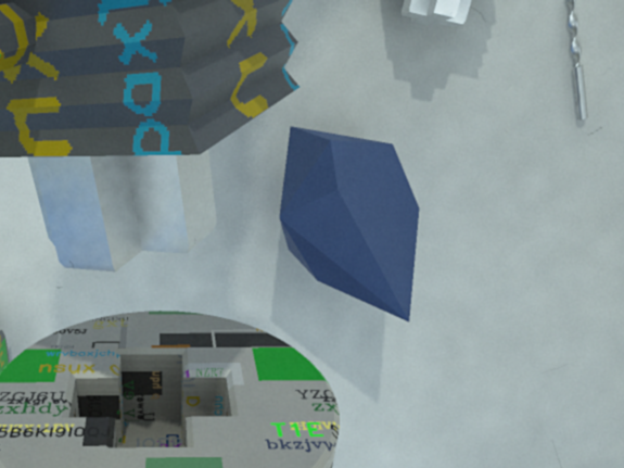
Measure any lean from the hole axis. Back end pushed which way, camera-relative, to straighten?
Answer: Toward the camera.
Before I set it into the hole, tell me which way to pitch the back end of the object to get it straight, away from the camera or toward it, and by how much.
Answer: Toward the camera by 3°
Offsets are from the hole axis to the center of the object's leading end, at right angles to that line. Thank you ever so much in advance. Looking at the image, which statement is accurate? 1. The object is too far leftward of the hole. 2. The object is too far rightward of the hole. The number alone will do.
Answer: 1
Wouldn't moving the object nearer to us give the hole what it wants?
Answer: Yes
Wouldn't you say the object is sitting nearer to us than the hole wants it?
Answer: No
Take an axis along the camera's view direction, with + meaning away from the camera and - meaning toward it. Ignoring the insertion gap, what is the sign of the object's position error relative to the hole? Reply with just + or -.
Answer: +
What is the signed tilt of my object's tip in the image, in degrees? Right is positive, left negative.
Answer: 9°
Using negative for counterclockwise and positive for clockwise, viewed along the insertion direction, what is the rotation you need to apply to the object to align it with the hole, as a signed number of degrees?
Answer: -29°
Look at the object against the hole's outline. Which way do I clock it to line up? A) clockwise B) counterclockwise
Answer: B
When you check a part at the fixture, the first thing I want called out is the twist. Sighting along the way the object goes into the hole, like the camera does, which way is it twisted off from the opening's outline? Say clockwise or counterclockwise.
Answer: clockwise
